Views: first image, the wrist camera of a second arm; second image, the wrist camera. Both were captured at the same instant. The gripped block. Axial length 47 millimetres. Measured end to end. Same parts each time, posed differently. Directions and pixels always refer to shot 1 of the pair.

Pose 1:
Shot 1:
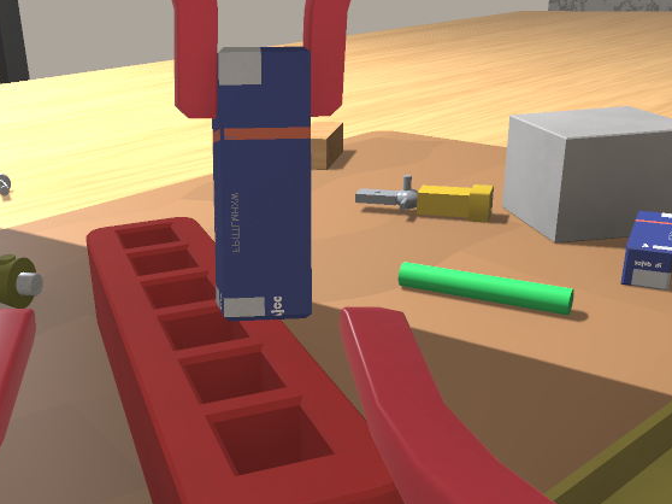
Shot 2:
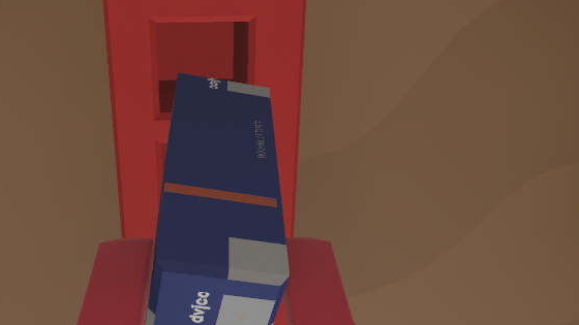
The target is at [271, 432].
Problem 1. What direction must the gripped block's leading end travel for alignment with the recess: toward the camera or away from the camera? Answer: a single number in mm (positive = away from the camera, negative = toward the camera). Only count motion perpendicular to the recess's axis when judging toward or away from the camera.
-2.0
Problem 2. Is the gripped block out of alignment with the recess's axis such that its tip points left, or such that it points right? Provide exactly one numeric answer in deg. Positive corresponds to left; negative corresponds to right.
2
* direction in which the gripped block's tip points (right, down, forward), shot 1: [0.02, 0.99, 0.14]

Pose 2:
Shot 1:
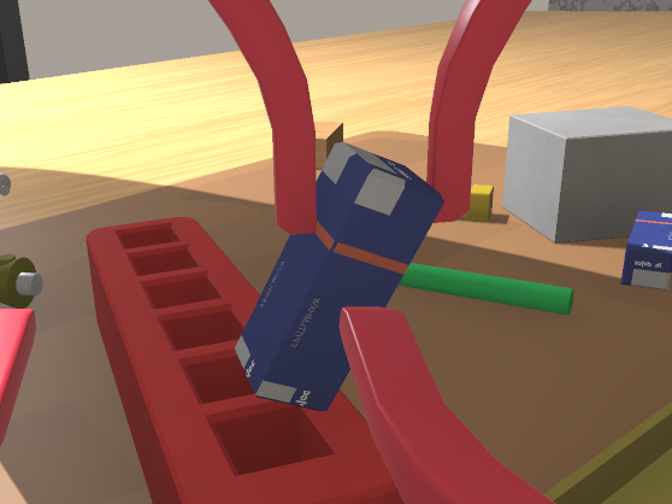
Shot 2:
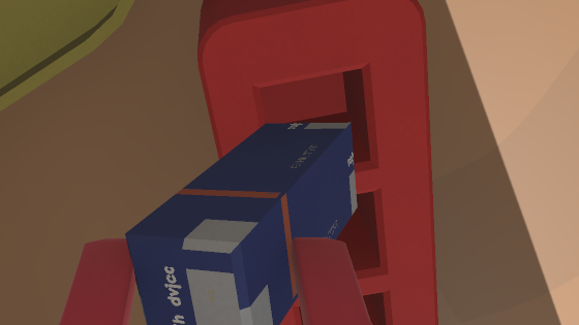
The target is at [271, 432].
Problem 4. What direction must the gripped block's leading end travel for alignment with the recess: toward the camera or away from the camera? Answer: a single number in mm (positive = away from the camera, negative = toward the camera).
-3.2
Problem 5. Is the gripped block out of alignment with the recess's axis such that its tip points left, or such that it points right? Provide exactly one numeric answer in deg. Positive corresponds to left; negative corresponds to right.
27
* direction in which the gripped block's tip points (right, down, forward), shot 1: [-0.39, 0.85, 0.36]

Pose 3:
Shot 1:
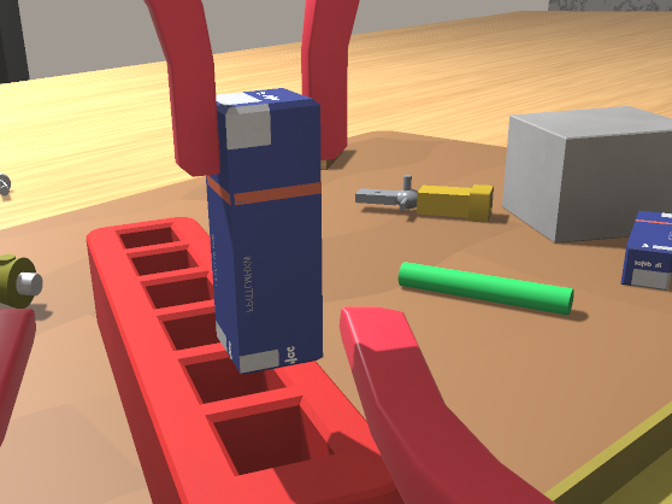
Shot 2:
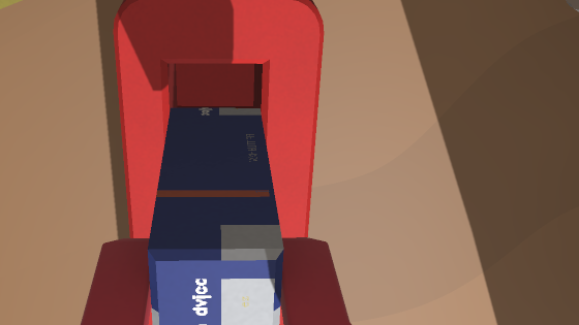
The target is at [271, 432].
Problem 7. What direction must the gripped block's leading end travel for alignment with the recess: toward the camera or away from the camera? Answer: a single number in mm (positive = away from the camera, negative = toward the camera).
0.0
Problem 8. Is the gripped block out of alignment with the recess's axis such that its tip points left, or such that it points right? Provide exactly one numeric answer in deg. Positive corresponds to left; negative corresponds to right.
0
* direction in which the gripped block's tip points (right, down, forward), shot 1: [0.06, 0.92, 0.38]

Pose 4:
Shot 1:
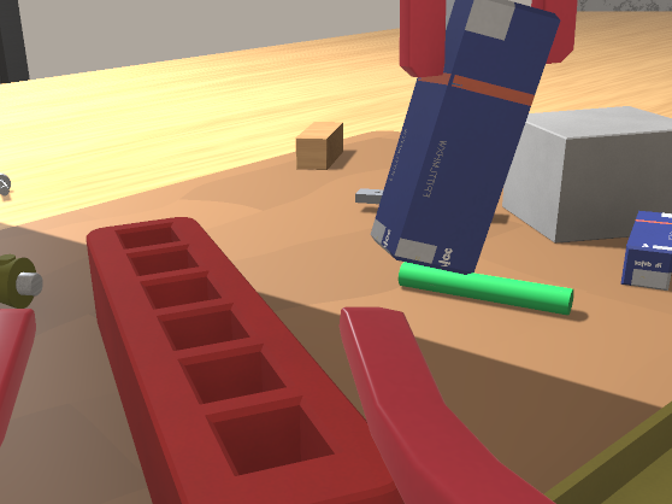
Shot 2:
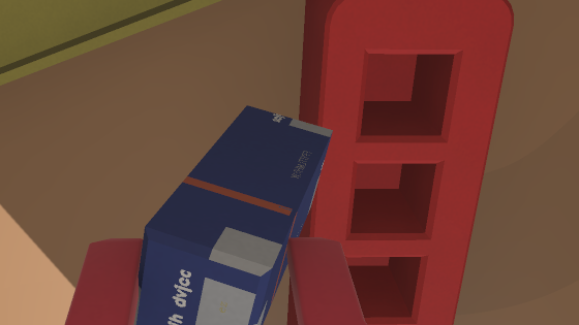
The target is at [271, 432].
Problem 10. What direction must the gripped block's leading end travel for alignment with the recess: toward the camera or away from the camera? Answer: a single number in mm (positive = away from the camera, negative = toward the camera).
-14.0
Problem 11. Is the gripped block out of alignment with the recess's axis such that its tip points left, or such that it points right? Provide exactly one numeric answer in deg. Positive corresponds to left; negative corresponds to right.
16
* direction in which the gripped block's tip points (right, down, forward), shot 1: [-0.23, 0.93, 0.27]

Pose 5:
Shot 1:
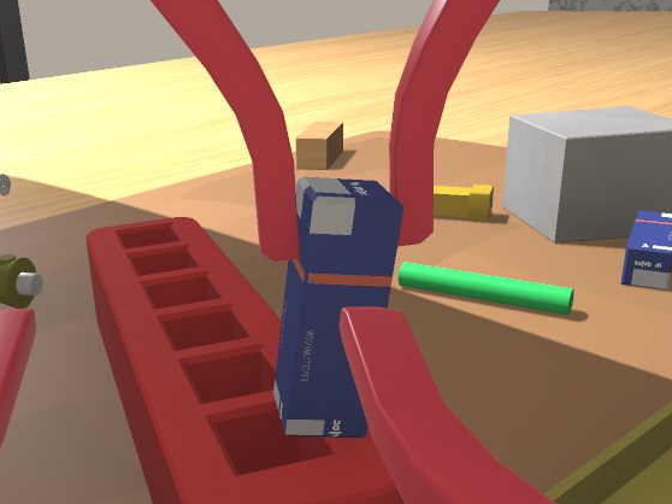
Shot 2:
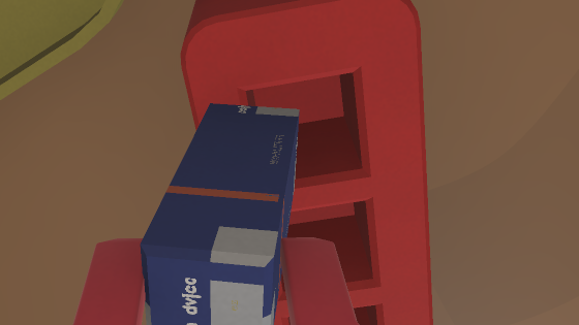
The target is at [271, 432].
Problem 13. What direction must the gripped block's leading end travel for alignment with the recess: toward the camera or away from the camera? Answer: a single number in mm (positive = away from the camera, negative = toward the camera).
-3.3
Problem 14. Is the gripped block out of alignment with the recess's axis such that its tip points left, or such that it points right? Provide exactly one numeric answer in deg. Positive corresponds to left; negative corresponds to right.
8
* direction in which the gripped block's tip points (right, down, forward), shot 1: [-0.07, 0.93, 0.36]

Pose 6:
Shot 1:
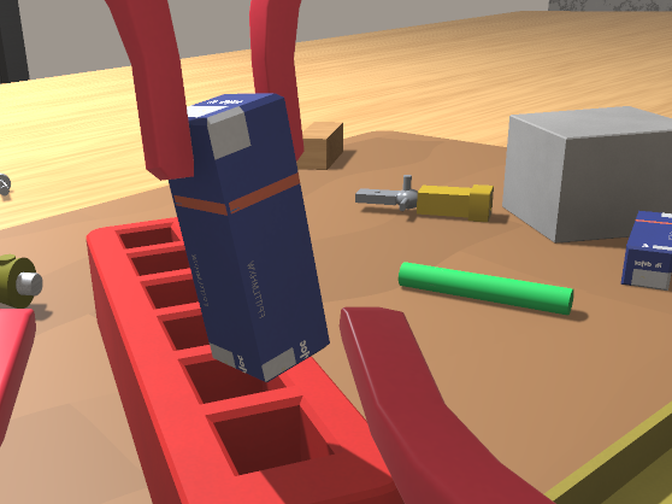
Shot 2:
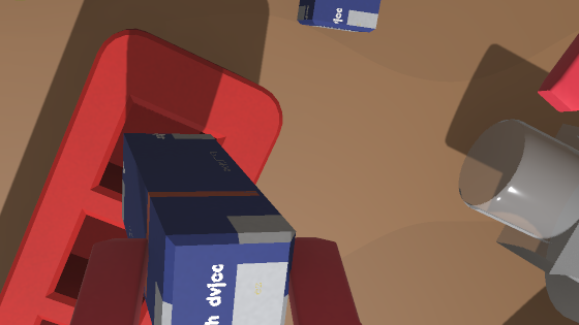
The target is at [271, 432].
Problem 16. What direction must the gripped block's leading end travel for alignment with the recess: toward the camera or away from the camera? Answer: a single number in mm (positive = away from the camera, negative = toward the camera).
1.8
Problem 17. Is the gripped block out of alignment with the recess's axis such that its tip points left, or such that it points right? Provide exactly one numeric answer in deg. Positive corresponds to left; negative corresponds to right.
-9
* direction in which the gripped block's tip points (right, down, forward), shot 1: [0.22, 0.90, 0.37]
